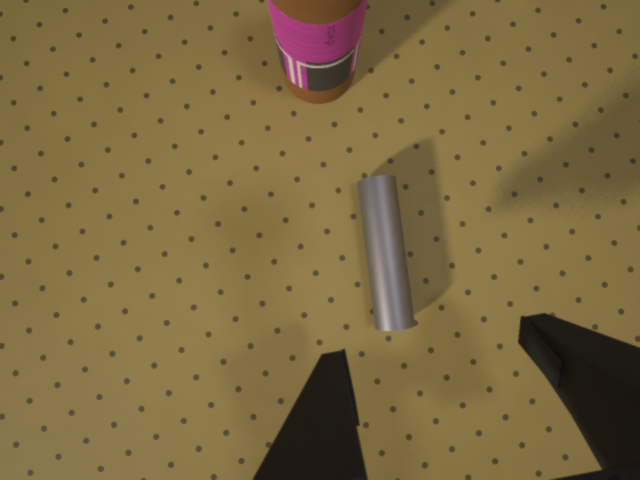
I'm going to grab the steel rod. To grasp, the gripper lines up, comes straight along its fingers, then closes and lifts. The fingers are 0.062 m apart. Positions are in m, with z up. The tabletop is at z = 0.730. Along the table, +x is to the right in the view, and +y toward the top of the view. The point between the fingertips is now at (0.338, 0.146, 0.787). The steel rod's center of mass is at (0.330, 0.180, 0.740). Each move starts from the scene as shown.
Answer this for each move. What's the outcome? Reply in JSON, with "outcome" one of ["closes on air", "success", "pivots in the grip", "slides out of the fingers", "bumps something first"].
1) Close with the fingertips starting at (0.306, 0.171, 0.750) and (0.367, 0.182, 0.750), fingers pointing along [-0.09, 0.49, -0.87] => {"outcome": "slides out of the fingers"}
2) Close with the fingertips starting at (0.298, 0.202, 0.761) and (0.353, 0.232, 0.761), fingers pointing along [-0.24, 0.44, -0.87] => {"outcome": "closes on air"}
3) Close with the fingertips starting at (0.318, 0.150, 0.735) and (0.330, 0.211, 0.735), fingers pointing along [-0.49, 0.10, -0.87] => {"outcome": "bumps something first"}
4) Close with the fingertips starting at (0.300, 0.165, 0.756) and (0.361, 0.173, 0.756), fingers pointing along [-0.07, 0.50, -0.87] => {"outcome": "closes on air"}
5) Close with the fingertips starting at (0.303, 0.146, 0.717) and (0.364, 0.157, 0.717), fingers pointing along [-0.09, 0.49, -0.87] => {"outcome": "bumps something first"}
